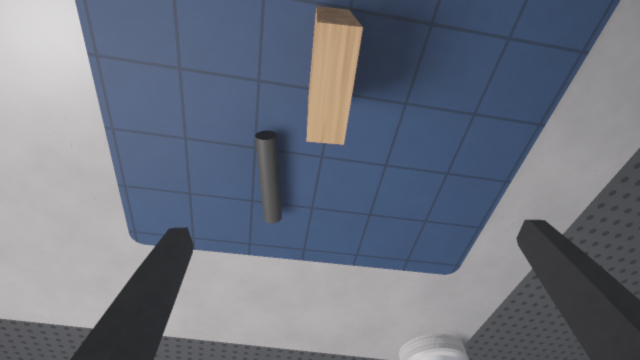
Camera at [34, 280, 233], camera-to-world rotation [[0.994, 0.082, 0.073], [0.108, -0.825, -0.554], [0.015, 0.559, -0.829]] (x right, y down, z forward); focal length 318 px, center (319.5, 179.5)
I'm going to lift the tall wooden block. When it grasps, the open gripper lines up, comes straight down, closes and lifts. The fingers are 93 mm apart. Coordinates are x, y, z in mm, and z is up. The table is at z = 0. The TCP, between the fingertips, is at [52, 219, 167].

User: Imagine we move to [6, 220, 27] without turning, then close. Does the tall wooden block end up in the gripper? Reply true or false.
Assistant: false
